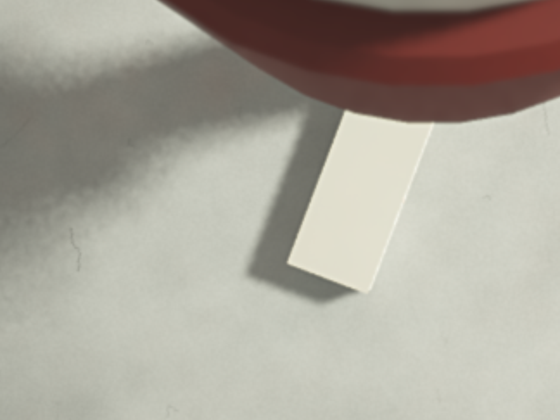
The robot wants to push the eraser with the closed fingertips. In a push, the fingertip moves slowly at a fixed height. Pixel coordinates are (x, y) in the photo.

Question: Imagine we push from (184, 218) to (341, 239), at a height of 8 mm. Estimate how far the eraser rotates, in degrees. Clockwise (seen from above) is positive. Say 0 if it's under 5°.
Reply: -37
